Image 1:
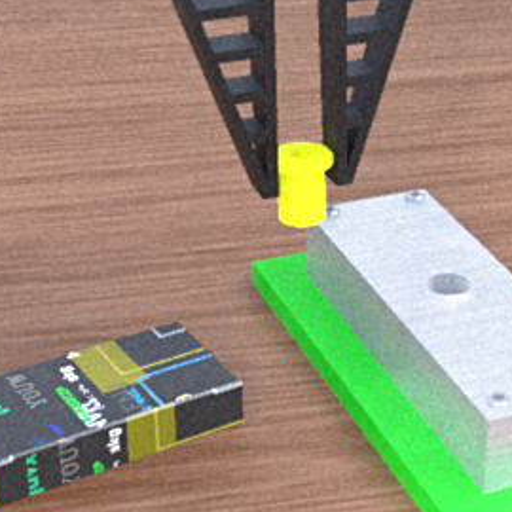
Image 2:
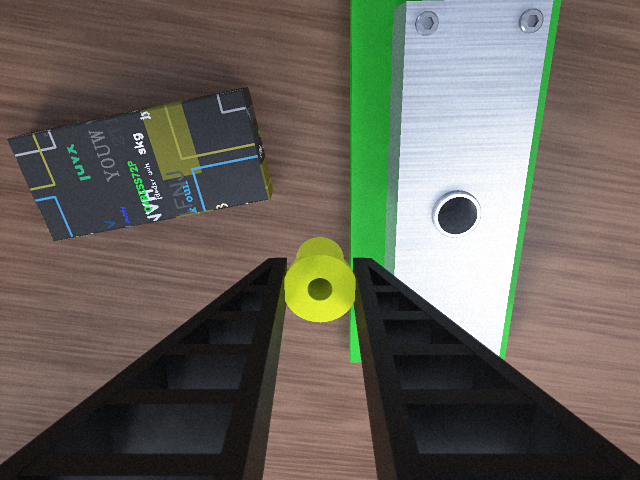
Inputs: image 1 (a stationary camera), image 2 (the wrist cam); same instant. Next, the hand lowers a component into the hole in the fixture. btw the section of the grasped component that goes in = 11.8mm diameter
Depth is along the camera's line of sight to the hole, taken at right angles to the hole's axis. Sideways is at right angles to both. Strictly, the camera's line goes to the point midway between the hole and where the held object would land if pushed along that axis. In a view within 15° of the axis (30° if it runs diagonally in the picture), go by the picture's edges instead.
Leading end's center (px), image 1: (302,216)
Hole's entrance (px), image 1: (448,284)
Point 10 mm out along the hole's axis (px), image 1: (450,251)
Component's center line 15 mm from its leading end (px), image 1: (300,161)
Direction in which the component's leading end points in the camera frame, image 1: [0.00, 0.90, 0.43]
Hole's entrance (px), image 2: (457,215)
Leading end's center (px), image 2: (319,259)
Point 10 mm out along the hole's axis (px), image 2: (467,227)
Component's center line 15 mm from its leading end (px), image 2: (319,285)
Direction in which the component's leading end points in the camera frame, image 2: [0.00, -0.34, 0.94]
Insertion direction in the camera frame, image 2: [-0.01, -0.38, 0.93]
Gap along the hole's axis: 29 mm
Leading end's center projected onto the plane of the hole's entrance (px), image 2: (318,220)
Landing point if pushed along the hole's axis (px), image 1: (302,314)
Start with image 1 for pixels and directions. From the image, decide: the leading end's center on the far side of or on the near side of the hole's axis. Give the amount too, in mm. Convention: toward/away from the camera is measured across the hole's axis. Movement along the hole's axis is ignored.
Near side, 18 mm
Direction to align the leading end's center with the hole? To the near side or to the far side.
Far side
